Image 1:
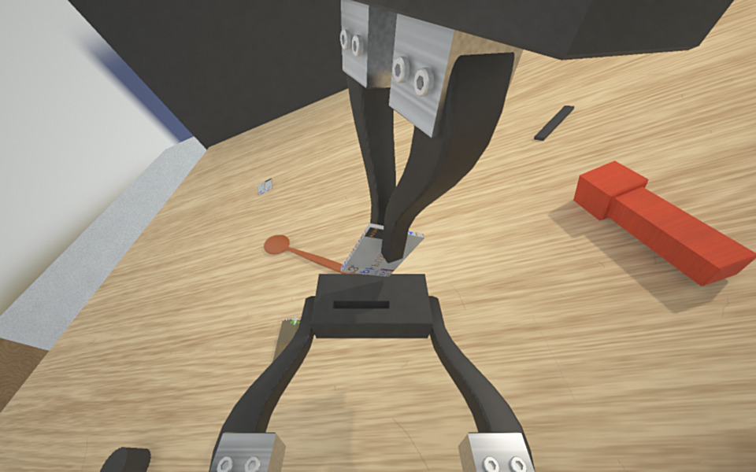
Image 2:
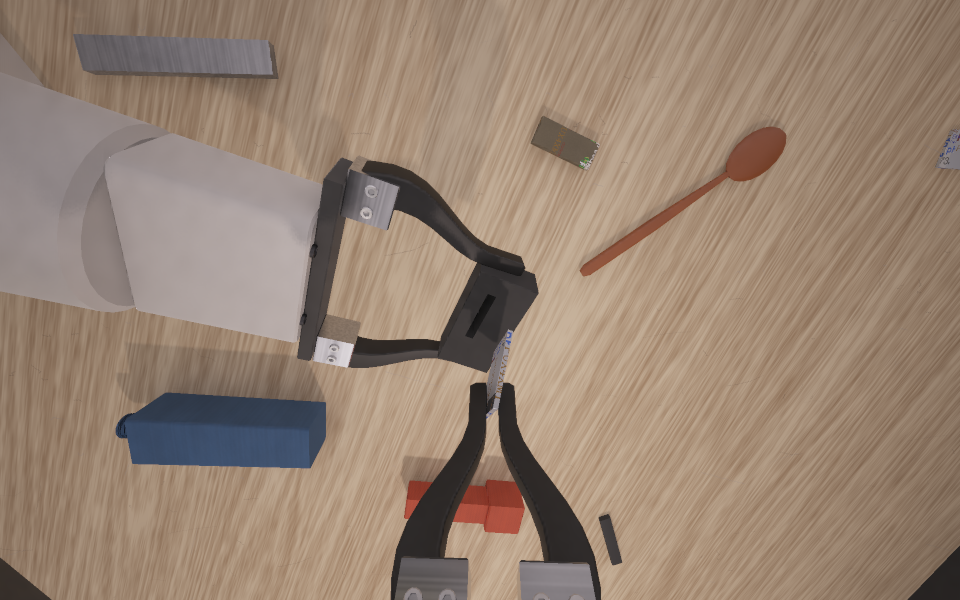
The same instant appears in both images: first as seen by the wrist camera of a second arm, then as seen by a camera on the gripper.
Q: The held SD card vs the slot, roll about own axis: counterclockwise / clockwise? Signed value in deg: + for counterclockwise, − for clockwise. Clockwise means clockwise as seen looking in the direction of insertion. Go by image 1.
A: +9
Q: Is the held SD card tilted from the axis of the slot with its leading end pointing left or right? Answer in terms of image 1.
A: left
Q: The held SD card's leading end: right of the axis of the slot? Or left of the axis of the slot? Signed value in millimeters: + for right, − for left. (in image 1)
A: +2.6
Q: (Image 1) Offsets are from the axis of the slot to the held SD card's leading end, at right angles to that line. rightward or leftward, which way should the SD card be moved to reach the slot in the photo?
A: leftward
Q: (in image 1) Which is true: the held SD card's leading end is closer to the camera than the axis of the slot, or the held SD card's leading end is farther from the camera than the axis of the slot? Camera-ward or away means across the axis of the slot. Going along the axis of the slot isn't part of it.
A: farther
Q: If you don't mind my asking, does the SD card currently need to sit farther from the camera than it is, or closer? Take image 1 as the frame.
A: closer
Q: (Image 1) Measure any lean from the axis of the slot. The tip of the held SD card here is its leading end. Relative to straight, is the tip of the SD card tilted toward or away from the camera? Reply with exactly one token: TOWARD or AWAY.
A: AWAY
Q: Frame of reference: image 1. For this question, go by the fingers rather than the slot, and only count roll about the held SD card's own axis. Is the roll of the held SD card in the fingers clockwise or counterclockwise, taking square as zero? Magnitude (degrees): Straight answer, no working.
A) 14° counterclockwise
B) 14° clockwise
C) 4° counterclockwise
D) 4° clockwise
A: B
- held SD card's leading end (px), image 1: [365, 272]
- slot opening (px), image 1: [361, 304]
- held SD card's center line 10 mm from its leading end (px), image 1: [374, 261]
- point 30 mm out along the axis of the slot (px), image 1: [358, 265]
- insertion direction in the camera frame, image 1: [0.00, 0.68, 0.73]
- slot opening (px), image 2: [479, 317]
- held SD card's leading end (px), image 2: [502, 341]
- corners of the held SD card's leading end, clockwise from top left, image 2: [508, 329], [513, 330], [498, 352], [494, 351]
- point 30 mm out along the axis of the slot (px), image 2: [477, 367]
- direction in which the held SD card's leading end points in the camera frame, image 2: [0.23, -0.82, 0.52]
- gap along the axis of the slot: 8.3 mm
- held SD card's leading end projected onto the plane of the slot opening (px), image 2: [502, 329]
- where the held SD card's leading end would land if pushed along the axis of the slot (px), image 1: [365, 282]
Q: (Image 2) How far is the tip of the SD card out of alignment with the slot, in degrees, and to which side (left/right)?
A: 12 degrees, right
